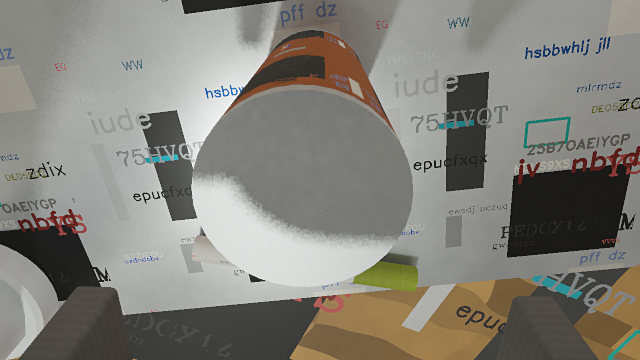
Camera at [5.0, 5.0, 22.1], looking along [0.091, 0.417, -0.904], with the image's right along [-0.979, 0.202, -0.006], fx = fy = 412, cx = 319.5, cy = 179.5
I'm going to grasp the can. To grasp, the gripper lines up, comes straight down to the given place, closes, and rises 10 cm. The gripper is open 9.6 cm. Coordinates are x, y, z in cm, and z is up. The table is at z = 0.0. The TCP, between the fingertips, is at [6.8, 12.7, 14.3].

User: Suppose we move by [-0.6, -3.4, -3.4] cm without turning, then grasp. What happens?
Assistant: It's held firmly, and lifts cleanly.
